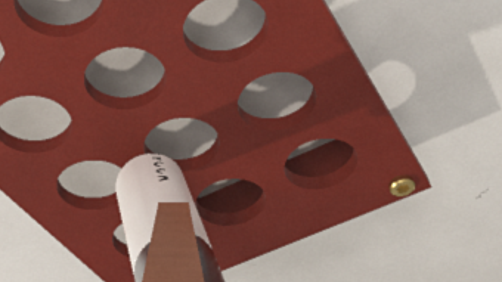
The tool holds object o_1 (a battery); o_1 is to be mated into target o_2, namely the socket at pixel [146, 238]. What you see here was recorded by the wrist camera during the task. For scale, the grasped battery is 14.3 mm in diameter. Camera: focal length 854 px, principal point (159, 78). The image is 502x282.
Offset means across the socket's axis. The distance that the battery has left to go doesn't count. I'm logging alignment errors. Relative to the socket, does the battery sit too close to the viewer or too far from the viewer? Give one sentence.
It sits too close to the viewer.
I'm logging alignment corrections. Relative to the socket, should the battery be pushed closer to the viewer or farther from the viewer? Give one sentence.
It should be pushed farther from the viewer.
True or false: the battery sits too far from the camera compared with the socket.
False
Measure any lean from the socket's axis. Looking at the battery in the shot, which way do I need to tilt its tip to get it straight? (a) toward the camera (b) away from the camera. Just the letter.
a
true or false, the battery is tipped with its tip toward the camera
false
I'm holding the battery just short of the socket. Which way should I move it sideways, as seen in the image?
Left.
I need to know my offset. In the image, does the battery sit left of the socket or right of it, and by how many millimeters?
Right of it, 1 mm
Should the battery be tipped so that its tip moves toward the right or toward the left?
Its tip should move toward the right.
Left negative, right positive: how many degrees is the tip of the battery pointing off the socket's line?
-6°
